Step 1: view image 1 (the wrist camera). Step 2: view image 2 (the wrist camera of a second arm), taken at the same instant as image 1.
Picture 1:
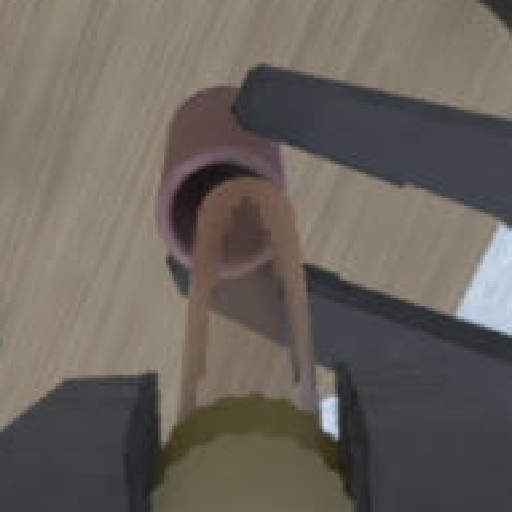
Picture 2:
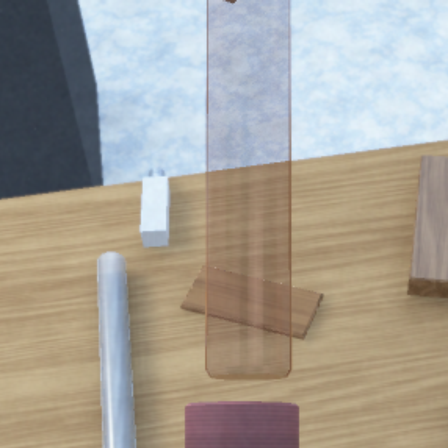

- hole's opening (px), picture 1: (222, 214)
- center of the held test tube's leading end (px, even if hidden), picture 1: (246, 224)
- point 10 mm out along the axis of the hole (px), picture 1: (222, 236)
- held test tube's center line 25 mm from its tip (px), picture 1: (247, 287)
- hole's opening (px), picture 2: (242, 404)
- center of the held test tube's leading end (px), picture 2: (248, 377)
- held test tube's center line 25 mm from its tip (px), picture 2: (248, 202)
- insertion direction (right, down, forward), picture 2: [0.00, 1.00, -0.06]
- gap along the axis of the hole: 4 mm
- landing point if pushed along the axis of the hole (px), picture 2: (248, 403)
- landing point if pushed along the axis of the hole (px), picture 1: (246, 216)

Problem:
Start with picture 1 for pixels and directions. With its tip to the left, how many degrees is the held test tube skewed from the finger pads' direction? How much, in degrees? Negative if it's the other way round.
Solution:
0

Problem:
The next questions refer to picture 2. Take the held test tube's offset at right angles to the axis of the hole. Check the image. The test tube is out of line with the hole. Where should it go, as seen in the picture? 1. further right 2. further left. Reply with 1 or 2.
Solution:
2
